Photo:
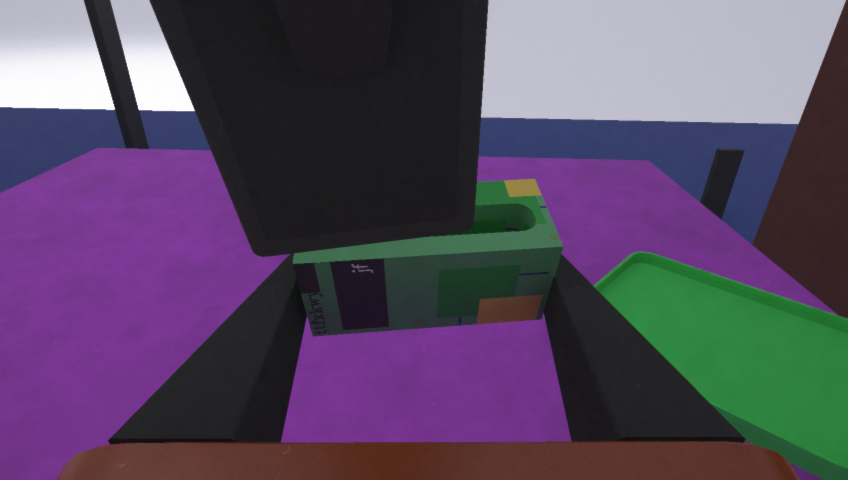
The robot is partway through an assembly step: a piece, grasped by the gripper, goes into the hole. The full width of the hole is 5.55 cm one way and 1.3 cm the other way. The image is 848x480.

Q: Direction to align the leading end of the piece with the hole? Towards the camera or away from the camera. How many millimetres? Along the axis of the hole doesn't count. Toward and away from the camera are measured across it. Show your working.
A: Leading end at (364, 230), hole at (446, 221)
Gap along the axis ≈ 21.2 mm
Pushed straight in, it lands at (371, 288)
Its miss has a component of 65.6 px towards the camera
Scale that way ≈ 2.47 px/mm
Offset = 65.6 / 2.47 = 26.6 mm
=> away, 26.6 mm
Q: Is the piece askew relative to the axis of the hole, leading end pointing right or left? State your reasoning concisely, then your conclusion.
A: Leading end at (364, 230)
30 mm back along its center line: (346, 118)
If it were straight, that would be at (352, 117)
The difference has a component of 5.2 px left
At about 5.2 px/mm, that's 5.2 / 5.2 = 1.0 mm
Its tail end leans asin(1.0 / 30) = 2° that way, so its leading end points right
=> right
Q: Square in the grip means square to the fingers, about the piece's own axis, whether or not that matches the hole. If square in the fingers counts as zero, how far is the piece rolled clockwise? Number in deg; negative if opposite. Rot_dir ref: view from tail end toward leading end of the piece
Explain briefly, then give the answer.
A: Across its leading end, its midline runs from (252, 244) to (472, 217)
Square in the fingers, that would run from (252, 244) to (472, 217)
So it's rolled about 0°
=> 0
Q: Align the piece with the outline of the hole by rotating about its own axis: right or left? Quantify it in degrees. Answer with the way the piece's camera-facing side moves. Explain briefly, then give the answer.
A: Across its leading end, its midline runs from (252, 244) to (472, 217)
Matched to the hole, that would run from (253, 240) to (473, 221)
So it's rolled about 3° right
=> left, 3 degrees
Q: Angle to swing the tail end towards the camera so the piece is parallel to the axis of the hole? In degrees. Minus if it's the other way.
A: -1
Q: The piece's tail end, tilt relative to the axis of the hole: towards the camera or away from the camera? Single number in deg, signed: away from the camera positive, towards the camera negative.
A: -1
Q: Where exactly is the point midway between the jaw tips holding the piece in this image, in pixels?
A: (343, 58)
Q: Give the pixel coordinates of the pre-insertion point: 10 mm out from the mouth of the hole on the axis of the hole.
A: (448, 195)
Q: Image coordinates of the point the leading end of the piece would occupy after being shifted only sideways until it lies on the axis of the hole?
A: (449, 164)
